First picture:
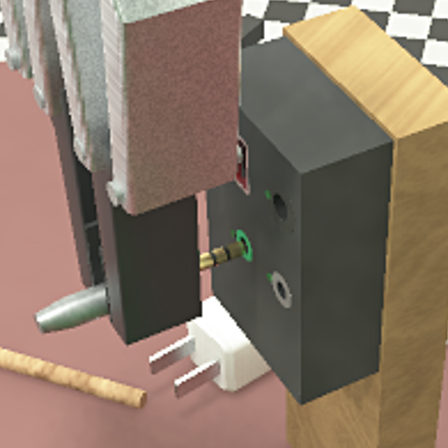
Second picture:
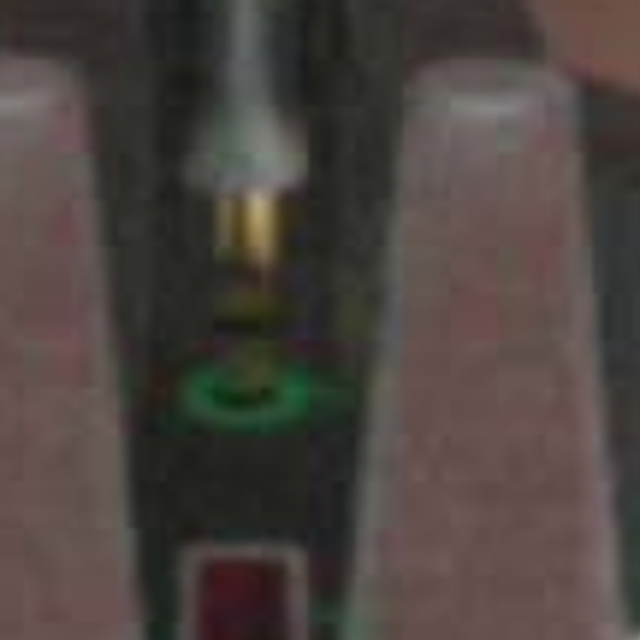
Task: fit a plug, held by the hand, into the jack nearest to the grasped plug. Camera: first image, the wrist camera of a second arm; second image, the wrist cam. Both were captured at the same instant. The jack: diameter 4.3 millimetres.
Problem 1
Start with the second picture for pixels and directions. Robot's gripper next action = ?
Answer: It's lined up and straight, so guide it straight in.
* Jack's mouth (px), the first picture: [244, 245]
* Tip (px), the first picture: [243, 247]
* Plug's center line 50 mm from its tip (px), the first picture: [40, 323]
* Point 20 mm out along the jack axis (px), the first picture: [165, 275]
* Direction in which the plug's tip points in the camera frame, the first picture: [0.85, -0.37, 0.37]
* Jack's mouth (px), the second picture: [244, 393]
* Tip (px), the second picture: [244, 388]
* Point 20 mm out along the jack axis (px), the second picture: [245, 78]
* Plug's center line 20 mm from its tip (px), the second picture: [245, 73]
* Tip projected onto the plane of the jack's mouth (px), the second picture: [244, 390]
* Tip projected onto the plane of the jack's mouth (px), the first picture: [244, 246]

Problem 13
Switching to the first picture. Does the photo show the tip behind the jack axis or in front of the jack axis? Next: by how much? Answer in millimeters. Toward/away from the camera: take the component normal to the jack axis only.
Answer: Behind, 0.3 mm
